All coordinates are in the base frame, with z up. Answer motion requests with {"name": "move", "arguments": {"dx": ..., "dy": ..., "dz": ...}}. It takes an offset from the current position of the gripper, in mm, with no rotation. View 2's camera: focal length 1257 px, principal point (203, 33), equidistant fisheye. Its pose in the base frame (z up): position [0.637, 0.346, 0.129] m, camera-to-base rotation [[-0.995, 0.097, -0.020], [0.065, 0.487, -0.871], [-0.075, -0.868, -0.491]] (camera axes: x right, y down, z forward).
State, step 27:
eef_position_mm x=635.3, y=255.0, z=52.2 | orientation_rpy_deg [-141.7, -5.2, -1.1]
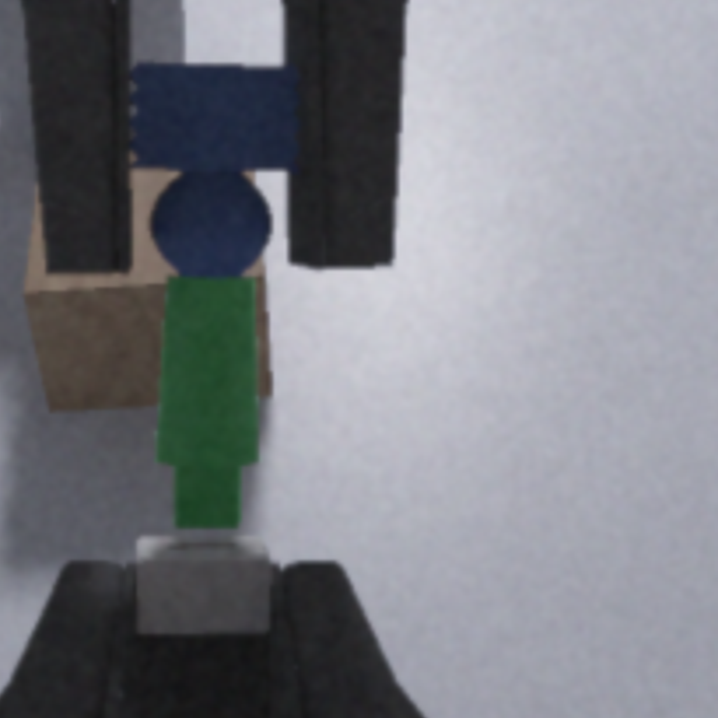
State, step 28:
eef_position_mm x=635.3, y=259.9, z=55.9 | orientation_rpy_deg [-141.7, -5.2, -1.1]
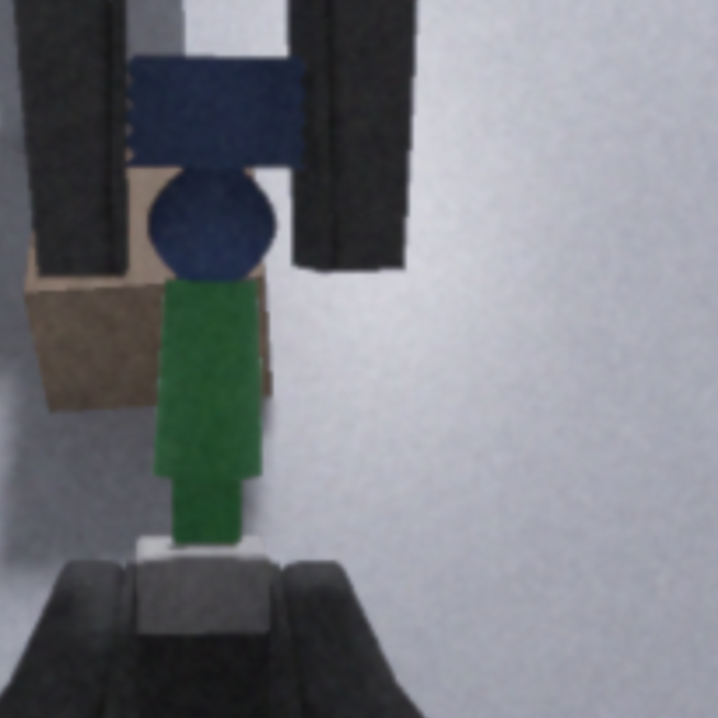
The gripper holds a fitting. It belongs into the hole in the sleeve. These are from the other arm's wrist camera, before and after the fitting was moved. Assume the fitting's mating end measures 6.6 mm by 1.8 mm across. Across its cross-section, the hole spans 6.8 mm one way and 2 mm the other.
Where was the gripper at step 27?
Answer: x=635.3, y=255.0, z=52.2
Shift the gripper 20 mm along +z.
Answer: {"name": "move", "arguments": {"dx": 0.0, "dy": 0.0, "dz": 20.0}}
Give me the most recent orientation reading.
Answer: [-141.7, -5.2, -1.1]
